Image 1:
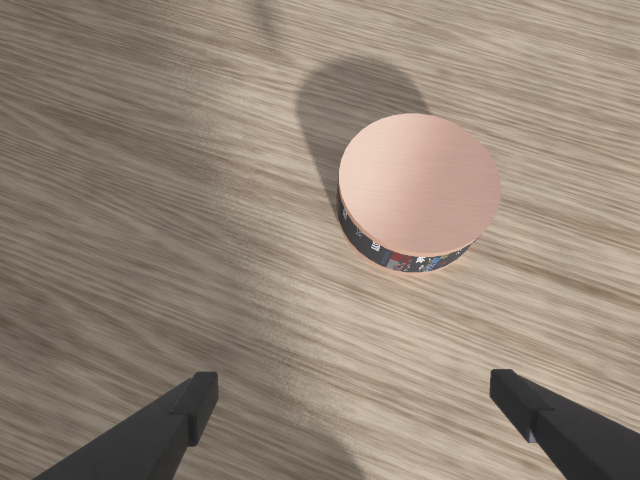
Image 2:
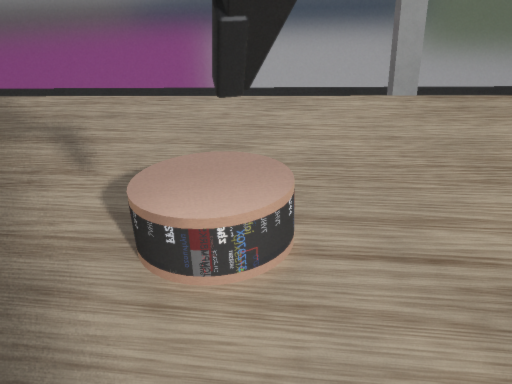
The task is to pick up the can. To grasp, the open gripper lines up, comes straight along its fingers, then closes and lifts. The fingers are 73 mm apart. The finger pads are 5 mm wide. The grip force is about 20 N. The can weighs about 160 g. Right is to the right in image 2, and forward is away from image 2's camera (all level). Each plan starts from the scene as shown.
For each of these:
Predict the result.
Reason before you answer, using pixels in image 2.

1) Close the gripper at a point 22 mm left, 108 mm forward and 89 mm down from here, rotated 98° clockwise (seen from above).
Open fingertips: [144, 193] and [120, 261]
Their height above the table: 14 mm
Way in: clear.
The fingers overlap it by 4 mm from their tips.
They only catch its edge, so the first finger pushes it aside.
Answer: A finger catches its edge, and pushes it aside.

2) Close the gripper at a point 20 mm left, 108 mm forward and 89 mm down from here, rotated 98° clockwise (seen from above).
Open fingertips: [147, 192] and [124, 260]
Their height above the table: 14 mm
Way in: clear.
The fingers overlap it by 8 mm from their tips.
They meet a corner or a slope.
That's too steep for friction to hold.
Answer: It slips out as the fingers close.
